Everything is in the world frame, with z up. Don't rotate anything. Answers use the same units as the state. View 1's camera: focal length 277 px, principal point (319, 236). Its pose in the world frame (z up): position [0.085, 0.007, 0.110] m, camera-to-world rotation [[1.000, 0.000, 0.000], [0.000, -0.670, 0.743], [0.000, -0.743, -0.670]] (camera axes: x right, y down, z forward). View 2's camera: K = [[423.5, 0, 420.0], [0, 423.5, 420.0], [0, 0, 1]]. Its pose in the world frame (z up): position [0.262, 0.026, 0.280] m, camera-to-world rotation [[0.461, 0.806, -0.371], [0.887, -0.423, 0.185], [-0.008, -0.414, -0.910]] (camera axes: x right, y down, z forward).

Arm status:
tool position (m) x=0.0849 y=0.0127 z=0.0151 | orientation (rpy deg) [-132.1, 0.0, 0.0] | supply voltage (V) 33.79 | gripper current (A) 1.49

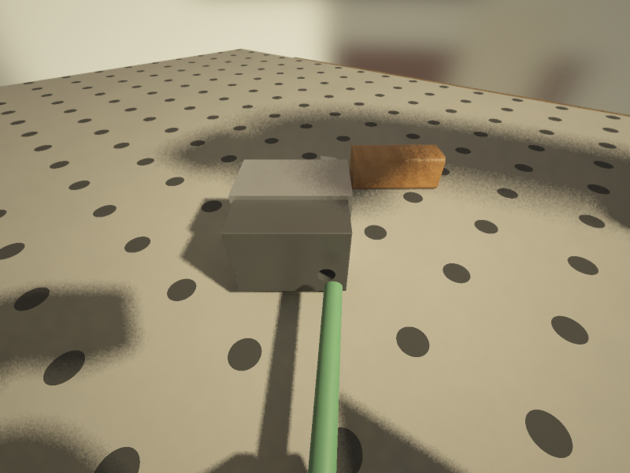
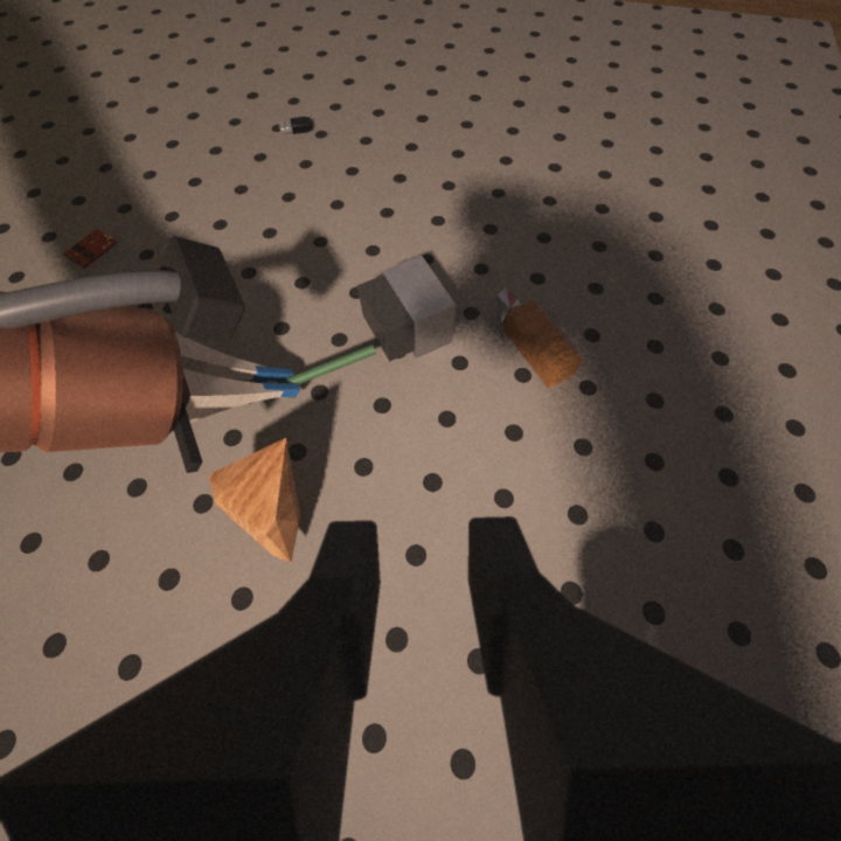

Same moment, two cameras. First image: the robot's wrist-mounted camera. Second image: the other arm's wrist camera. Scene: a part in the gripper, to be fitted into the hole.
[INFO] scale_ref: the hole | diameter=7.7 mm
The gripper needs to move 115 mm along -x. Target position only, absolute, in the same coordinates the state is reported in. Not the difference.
x=-0.0301 y=0.0127 z=0.0151

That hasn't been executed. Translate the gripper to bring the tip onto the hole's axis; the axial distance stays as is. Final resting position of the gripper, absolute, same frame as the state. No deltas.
x=0.0823 y=0.0127 z=0.0129
